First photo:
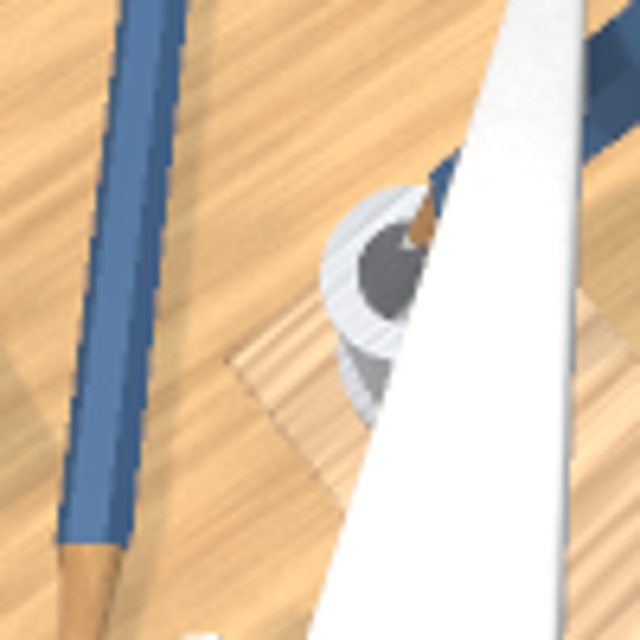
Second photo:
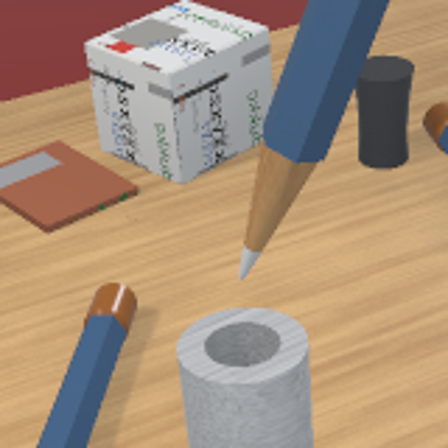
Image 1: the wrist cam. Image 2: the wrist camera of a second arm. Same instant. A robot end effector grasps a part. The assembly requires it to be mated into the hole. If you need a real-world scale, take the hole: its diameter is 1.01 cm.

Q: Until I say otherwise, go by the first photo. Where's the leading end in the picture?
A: (405, 245)
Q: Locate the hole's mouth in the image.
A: (408, 271)
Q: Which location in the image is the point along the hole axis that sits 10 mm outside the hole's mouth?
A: (399, 245)
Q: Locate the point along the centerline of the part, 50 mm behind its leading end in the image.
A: (594, 96)
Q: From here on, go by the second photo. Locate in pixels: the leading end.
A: (241, 277)
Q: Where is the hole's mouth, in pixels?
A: (242, 344)
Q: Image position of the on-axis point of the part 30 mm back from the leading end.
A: (322, 67)
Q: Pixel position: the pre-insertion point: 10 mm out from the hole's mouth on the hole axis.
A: (236, 278)
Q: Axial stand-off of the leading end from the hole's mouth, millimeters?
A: 10.3 mm
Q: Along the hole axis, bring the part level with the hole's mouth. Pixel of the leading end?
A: (247, 344)
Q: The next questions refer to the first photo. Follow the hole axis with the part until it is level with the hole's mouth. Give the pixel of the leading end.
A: (414, 272)
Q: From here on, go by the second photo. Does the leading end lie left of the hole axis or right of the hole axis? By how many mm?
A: right, 0.6 mm
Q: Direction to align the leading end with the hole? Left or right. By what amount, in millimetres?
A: left, 0.6 mm
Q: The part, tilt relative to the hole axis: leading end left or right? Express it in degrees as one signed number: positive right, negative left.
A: -21
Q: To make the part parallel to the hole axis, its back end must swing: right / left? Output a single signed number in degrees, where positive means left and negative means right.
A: 21
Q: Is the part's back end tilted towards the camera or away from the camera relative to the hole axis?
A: towards
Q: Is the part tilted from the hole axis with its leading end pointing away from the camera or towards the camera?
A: away
